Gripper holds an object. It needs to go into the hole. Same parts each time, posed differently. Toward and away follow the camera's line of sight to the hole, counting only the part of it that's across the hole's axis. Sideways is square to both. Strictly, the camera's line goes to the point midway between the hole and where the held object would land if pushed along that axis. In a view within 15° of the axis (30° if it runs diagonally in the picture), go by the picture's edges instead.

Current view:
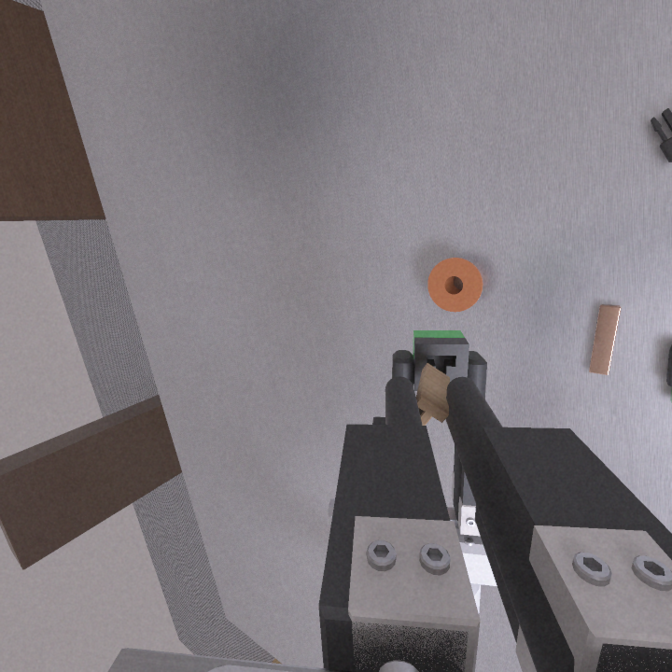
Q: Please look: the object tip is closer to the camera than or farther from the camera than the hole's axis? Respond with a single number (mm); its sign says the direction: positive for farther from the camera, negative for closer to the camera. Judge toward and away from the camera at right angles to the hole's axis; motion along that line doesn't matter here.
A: 0.8

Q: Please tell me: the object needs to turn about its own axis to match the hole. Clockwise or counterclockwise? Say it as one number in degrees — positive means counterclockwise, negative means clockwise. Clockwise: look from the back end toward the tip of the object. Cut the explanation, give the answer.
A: 31.8

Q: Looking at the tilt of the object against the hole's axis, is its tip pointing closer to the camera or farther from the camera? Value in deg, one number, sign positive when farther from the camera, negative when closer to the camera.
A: 3.1

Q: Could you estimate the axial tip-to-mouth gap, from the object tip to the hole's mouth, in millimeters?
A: 7.7

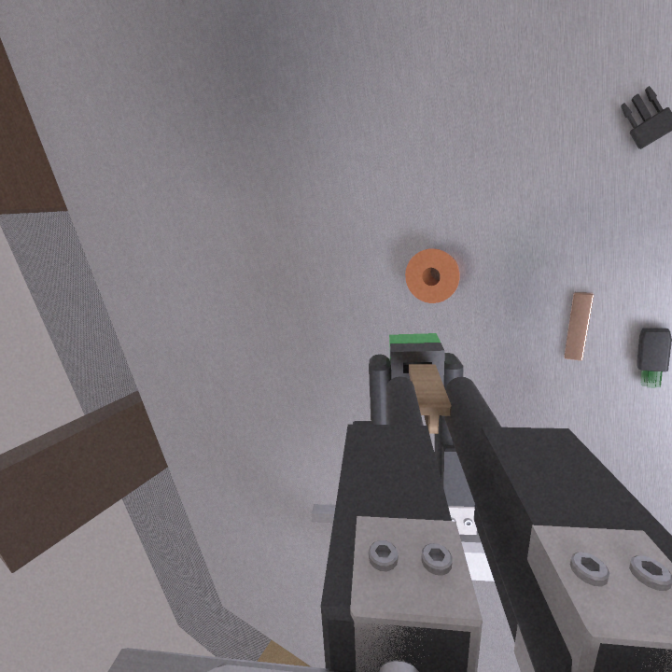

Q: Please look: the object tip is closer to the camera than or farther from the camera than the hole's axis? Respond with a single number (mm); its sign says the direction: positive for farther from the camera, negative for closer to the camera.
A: -0.6

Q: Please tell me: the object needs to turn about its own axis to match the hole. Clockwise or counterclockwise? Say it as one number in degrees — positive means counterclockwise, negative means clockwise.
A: 1.3

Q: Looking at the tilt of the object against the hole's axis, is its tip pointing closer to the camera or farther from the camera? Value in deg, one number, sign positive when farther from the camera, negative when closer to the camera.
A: 0.0

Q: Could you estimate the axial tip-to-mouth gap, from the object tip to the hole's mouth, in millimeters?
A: 2.8

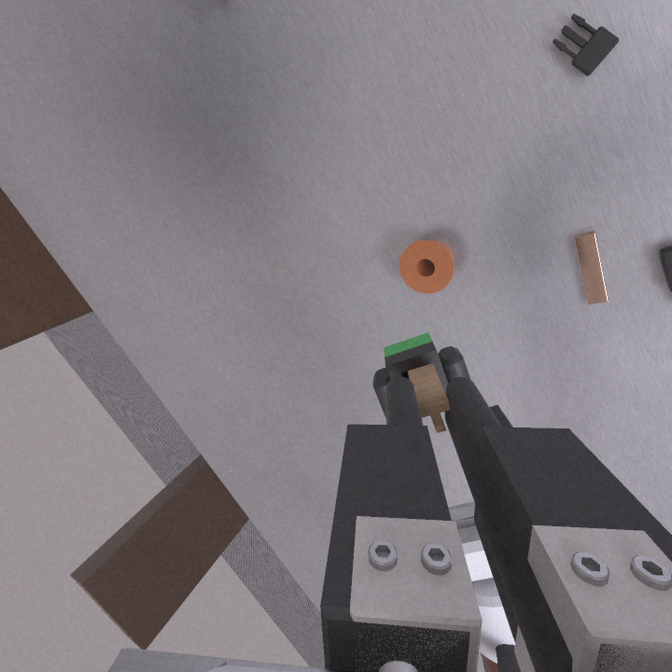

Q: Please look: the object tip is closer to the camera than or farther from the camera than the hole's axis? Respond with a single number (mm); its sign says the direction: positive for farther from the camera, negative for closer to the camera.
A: -1.3

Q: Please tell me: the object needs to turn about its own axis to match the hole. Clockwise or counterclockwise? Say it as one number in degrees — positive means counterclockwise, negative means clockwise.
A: 1.0

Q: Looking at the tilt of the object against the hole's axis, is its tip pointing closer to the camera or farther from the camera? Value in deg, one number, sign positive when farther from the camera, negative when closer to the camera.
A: 2.9

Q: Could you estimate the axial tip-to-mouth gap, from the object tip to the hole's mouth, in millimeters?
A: 1.2

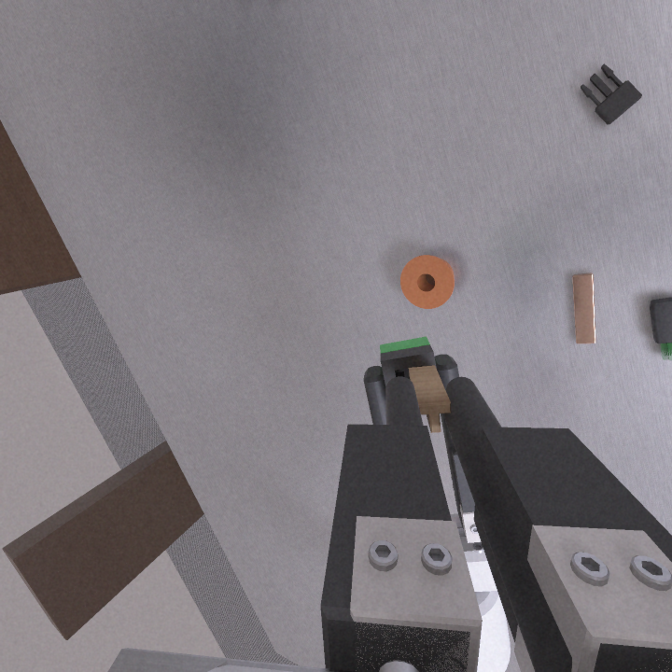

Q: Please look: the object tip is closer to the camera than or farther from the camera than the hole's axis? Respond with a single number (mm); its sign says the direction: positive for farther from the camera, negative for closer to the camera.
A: -0.1

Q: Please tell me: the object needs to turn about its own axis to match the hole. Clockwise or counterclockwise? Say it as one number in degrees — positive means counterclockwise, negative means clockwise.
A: 4.8

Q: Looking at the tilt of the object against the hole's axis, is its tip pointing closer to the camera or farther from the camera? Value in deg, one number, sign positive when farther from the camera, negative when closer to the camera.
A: 0.0

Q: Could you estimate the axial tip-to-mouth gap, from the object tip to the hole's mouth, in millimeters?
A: 0.2

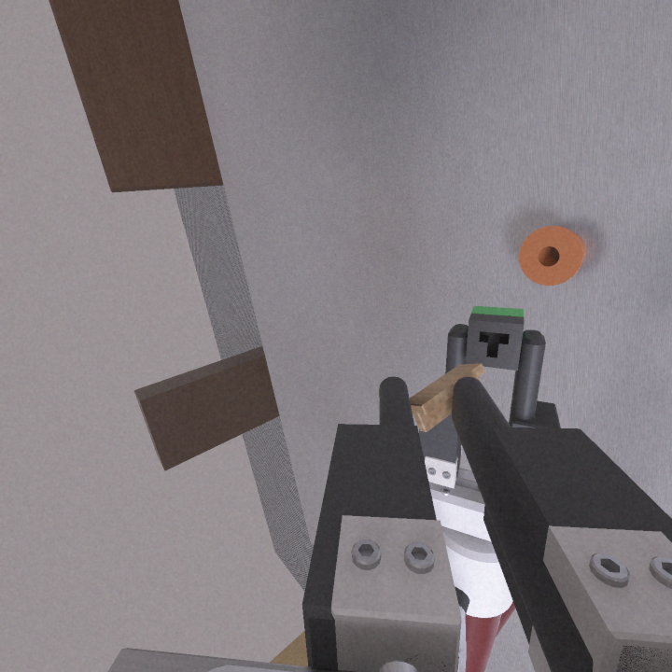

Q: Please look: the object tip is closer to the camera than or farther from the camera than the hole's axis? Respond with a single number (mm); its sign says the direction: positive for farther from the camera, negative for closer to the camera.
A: 2.6

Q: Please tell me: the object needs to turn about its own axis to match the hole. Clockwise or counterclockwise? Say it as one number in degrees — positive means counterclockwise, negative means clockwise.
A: -25.4

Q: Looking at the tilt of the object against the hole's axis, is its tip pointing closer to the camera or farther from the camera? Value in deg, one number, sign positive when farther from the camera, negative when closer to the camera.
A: -10.5

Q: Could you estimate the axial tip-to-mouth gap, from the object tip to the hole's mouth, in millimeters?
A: 29.3

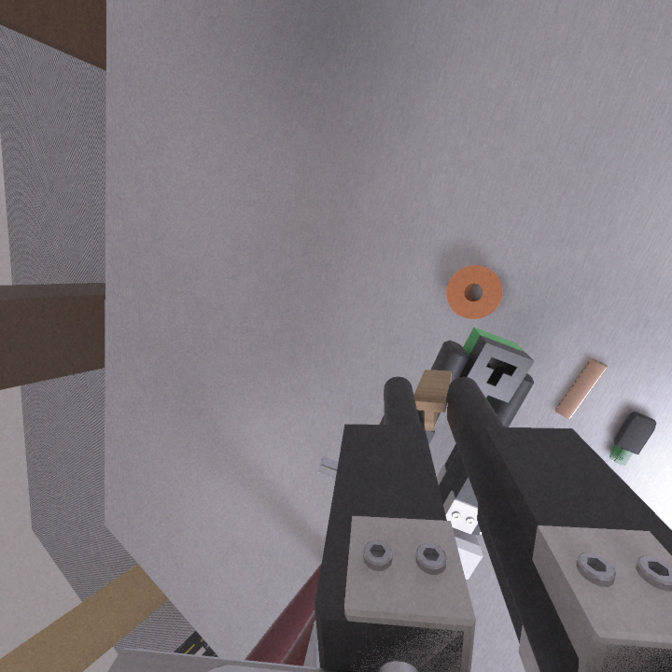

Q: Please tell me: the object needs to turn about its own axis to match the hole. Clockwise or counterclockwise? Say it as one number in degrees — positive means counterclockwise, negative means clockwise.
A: -24.7

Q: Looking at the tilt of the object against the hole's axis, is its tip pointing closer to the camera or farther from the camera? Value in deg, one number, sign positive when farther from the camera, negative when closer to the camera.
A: 12.3

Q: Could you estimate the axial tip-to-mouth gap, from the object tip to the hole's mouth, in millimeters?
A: 12.0
